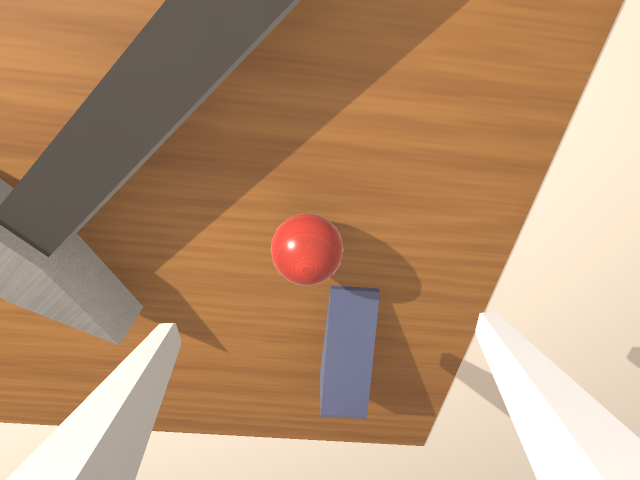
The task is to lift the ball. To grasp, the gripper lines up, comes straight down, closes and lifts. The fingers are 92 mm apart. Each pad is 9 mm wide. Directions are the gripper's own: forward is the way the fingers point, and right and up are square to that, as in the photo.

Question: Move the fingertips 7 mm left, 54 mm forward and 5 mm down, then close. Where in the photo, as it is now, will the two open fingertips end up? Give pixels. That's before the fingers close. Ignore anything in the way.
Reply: (206, 251) and (412, 244)

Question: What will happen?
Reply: It's held firmly, and lifts cleanly.

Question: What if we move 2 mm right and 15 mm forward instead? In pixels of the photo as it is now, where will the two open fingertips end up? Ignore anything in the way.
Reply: (199, 300) and (467, 291)

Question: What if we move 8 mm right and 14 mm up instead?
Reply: (195, 295) and (515, 285)
